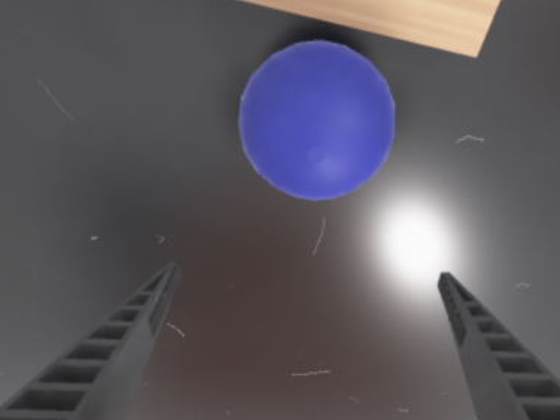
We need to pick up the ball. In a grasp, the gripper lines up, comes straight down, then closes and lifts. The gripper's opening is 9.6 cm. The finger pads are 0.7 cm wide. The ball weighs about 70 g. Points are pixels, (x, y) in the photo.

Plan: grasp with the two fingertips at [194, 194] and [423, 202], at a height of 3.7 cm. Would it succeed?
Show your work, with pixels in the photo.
Way in: clear.
The fingers overlap it by 0.6 cm from their tips.
They only catch its edge, so the first finger pushes it aside.
Answer: No.
